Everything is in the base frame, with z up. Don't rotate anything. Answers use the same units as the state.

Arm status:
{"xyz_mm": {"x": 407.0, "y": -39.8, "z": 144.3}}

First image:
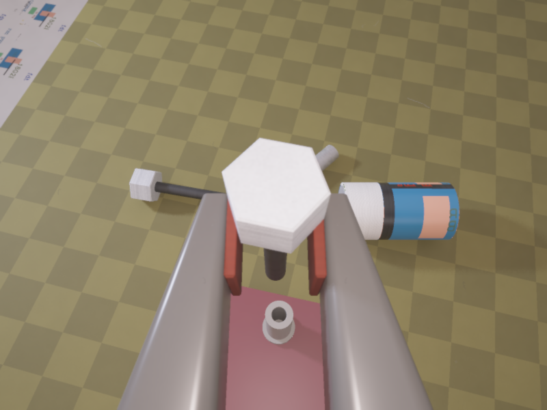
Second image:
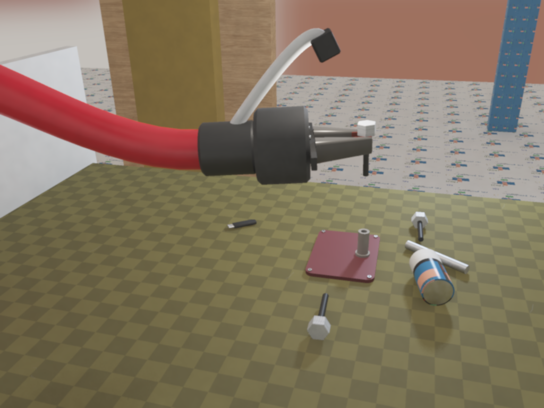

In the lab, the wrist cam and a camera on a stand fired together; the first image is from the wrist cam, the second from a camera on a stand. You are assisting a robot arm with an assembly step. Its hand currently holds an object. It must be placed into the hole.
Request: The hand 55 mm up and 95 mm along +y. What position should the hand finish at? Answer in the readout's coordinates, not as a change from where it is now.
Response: {"x": 407.0, "y": 55.2, "z": 199.3}
